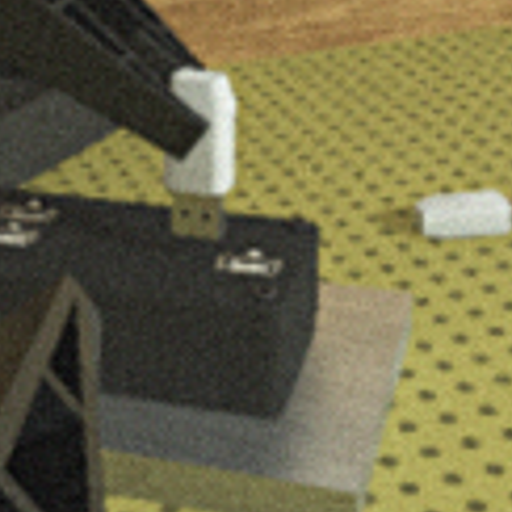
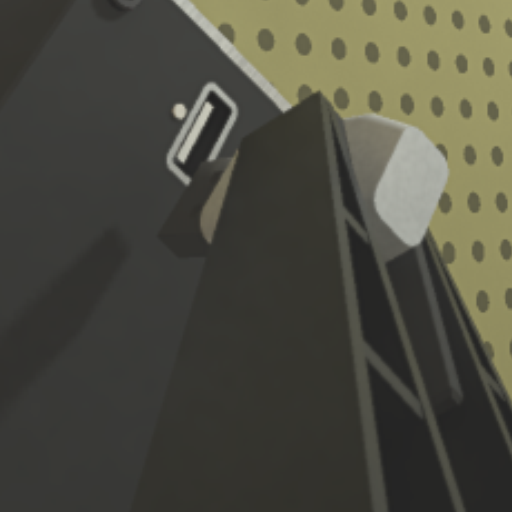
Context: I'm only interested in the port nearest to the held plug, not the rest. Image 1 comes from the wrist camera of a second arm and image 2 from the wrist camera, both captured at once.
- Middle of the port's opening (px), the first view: [248, 264]
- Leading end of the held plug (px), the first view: [197, 233]
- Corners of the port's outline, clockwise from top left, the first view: [225, 256], [276, 262], [271, 272], [219, 266]
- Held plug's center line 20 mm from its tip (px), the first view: [198, 154]
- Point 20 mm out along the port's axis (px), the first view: [248, 188]
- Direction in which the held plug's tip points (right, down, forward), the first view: [0.01, 0.92, 0.38]
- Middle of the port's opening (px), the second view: [203, 135]
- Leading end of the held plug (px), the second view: [190, 208]
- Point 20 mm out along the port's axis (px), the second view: [303, 124]
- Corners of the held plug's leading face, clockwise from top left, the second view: [201, 160], [223, 183], [178, 259], [155, 236]
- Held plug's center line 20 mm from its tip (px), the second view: [290, 198]
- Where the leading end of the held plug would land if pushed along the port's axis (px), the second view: [159, 209]
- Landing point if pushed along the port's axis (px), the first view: [198, 257]
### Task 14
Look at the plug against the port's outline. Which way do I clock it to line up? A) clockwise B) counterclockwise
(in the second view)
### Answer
B
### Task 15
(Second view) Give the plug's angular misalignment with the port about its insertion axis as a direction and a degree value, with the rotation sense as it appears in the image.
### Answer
clockwise 4 deg
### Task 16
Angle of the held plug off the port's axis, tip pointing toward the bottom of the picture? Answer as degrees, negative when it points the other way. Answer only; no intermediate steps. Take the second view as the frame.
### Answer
3
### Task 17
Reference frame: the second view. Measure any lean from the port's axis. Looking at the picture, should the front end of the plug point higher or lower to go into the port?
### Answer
higher
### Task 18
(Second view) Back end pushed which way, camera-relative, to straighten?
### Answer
Away from the camera.
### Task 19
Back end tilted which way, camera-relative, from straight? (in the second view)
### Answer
Toward the camera.
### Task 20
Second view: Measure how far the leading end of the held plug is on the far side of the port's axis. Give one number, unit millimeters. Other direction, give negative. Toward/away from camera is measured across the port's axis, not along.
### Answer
-8.2
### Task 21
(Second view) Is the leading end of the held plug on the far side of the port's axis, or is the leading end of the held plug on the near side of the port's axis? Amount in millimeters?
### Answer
8.2 mm to the near side
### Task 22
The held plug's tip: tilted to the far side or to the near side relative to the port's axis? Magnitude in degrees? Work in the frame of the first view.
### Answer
4 degrees to the near side
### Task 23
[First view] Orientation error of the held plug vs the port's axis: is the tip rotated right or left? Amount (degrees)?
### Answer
1 degree left
